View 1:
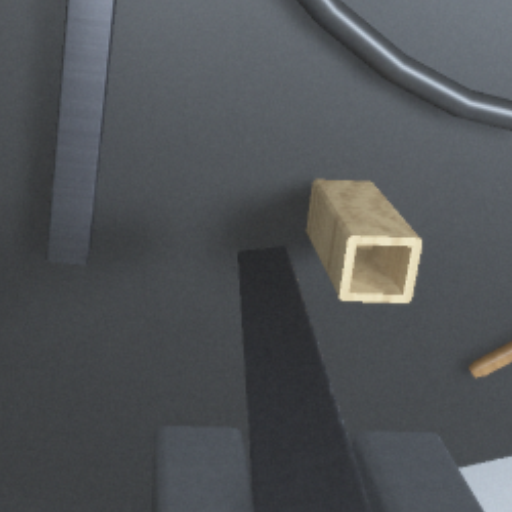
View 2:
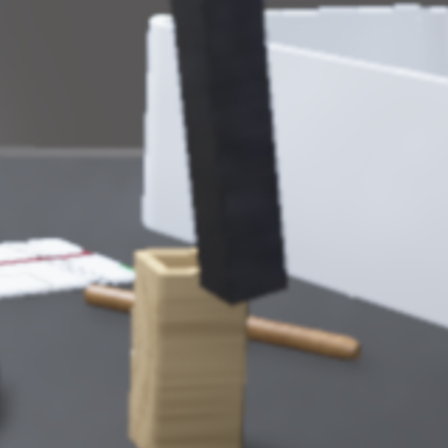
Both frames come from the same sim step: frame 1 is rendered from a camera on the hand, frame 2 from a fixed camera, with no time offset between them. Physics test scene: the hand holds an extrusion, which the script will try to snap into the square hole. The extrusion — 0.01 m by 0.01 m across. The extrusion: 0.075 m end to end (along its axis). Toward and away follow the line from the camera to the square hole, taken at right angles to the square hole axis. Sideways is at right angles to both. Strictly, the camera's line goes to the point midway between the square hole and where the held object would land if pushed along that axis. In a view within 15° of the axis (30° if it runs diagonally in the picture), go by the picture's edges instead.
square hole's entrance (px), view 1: [380, 270]
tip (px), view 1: [265, 272]
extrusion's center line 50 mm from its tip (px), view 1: [290, 410]
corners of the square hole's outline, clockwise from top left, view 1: [356, 244], [412, 246], [403, 295], [348, 293]
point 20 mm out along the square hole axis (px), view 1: [419, 328]
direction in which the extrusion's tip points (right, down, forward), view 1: [0.12, -0.14, 0.98]
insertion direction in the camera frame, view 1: [0.02, -0.32, 0.95]
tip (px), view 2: [244, 287]
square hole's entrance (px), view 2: [192, 260]
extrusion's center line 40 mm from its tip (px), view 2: [218, 21]
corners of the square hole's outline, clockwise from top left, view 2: [148, 253], [215, 251], [237, 267], [168, 270]
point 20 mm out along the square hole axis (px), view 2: [197, 133]
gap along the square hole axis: 1.5 mm
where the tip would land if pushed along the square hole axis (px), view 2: [243, 296]
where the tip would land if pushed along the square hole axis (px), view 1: [264, 269]
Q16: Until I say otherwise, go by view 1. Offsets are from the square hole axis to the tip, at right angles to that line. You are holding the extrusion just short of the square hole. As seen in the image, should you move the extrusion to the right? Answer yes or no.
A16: Yes
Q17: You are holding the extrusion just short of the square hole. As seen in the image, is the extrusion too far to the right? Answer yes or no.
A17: No
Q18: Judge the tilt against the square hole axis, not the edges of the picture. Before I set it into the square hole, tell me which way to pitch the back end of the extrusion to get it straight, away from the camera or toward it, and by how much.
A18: Away from the camera by 12°
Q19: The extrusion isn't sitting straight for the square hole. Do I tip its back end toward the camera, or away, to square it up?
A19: Away
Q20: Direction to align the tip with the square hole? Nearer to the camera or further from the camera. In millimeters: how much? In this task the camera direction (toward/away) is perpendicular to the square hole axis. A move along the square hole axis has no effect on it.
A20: further, 10.8 mm
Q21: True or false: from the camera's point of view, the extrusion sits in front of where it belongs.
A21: True
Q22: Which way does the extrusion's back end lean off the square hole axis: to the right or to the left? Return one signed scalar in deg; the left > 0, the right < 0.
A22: 1
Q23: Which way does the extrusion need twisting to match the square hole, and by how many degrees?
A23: Clockwise, 11°
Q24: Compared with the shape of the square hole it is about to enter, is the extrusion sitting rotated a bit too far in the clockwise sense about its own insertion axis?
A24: No
